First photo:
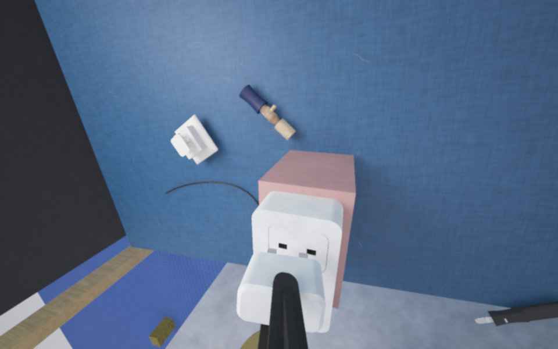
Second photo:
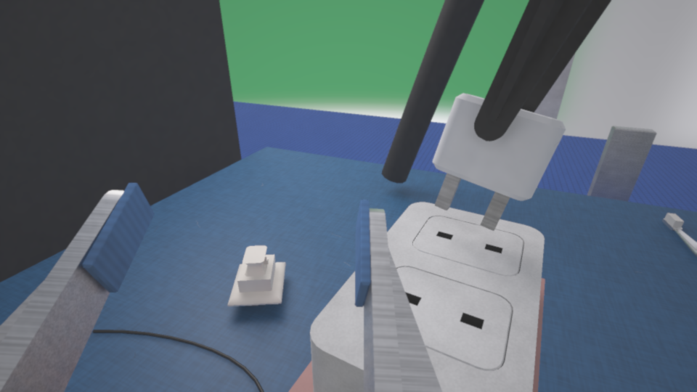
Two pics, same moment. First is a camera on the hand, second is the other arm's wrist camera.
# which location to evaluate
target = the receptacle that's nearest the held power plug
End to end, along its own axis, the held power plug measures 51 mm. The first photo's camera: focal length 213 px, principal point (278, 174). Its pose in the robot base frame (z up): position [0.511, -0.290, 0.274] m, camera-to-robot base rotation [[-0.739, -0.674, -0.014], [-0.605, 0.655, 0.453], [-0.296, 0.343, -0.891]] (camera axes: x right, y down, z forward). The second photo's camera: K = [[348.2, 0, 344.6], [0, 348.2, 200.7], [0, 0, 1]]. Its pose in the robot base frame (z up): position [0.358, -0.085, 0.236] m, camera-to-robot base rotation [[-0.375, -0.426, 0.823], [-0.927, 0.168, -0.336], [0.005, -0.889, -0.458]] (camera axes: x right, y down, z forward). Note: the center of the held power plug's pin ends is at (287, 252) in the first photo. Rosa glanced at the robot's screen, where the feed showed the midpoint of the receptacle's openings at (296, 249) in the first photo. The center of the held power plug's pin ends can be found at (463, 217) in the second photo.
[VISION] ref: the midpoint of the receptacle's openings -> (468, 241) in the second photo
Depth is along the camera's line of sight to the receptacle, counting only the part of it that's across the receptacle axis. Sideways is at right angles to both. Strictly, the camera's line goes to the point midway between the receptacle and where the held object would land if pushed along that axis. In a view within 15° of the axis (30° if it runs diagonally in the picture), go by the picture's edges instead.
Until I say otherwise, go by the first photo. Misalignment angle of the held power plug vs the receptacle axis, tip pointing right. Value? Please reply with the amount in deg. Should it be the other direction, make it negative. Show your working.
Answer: Tip at (287, 252)
20 mm back along its center line: (285, 270)
If it were straight, that would be at (279, 274)
The difference has a component of 4.2 px right
At about 1.63 px/mm, that's 4.2 / 1.63 = 2.6 mm
Its back end leans asin(2.6 / 20) = 7° that way, so its tip points left
Final answer: -7

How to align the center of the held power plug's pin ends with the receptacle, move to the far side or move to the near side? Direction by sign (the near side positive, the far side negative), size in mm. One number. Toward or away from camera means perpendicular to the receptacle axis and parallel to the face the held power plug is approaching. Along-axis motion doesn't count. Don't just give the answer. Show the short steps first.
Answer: The first photo: tip at (287, 252), receptacle at (296, 249)
The second photo: tip at (463, 217), receptacle at (468, 241)
Let g be the gap along the axis, d the offset away from the first photo's camera, and s the offset to the right in the first photo
s ≈ -5.3 mm
In the first photo it looks 4.6 mm out along the axis: 0.66 g + 0.75 d + 0.02 s = 4.6
In the second photo it looks 10.7 mm out along the axis: 0.85 g - 0.49 d - 0.18 s = 10.7
Solving: g = 10.0 mm, d = -2.5 mm
Final answer: -2.5

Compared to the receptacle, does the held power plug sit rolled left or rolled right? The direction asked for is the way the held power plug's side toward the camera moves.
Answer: Right

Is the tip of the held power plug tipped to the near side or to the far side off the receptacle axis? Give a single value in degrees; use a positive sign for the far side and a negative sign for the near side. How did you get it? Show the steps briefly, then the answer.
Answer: Tip at (287, 252)
20 mm back along its center line: (285, 270)
If it were straight, that would be at (279, 274)
The difference has a component of 5.0 px to the near side
At about 1.17 px/mm, that's 5.0 / 1.17 = 4.3 mm
Its back end leans asin(4.3 / 20) = 12° that way, so its tip points to the far side
Final answer: 12

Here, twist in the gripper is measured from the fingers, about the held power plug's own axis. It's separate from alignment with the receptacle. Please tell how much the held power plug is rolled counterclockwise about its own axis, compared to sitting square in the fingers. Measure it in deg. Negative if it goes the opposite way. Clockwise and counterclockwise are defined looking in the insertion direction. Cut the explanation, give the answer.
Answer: 10
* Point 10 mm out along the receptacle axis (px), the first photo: (293, 258)
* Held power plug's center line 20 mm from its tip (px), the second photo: (480, 177)
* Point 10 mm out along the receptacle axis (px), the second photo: (472, 223)
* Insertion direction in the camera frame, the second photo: [0.00, 0.89, 0.46]
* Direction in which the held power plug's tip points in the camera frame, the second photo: [-0.25, 0.89, 0.38]
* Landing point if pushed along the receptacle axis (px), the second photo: (460, 235)
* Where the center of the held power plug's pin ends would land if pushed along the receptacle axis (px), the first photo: (291, 243)
